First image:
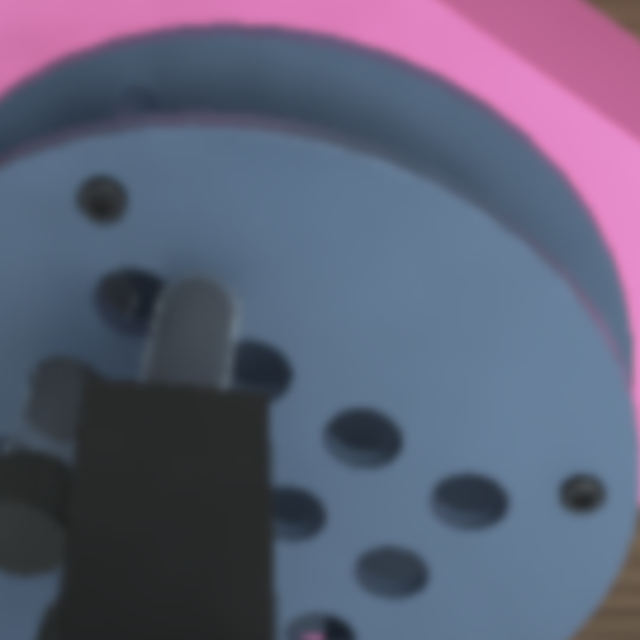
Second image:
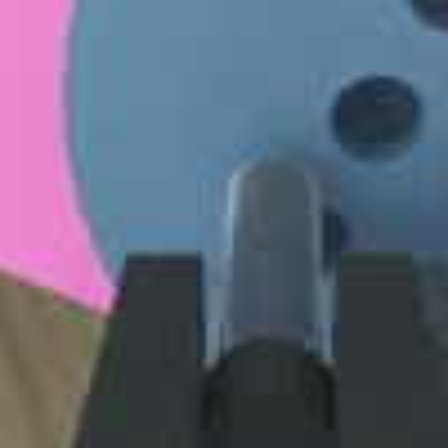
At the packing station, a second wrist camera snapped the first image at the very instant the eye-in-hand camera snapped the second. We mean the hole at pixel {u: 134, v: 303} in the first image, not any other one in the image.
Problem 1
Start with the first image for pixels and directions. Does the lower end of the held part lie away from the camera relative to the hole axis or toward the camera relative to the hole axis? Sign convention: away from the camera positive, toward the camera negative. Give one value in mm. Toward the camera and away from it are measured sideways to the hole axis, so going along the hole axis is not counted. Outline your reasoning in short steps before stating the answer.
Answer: The first image: tip at x=200, y=300, hole at x=134, y=303
The second image: tip at x=274, y=187, hole at x=305, y=242
Let g be the gap along the axis, d the offset away from the first image's camera, and s the offset to the right in the first image
s ≈ 7.7 mm
In the first image it looks -2.7 mm out along the axis: 0.61 g + 0.79 d - 0.02 s = -2.7
In the second image it looks -3.3 mm across the axis (right is positive): 0.98 d + 0.18 s = -3.3
Solving: g = 2.0 mm, d = -4.8 mm
=> -4.8
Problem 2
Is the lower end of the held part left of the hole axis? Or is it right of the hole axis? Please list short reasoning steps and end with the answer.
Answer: Tip at x=200, y=300, hole at x=134, y=303
Gap along the axis ≈ 2.0 mm
Pushed straight in, it lands at x=202, y=291
Its miss has a component of 62.2 px right
Scale that way ≈ 8.11 px/mm
Offset = 62.2 / 8.11 = 7.7 mm
=> Right
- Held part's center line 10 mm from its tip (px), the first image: x=190, y=349
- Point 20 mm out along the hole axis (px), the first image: x=103, y=404
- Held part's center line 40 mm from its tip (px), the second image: x=269, y=383
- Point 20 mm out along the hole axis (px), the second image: x=308, y=339
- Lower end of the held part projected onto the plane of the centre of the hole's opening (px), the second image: x=274, y=179
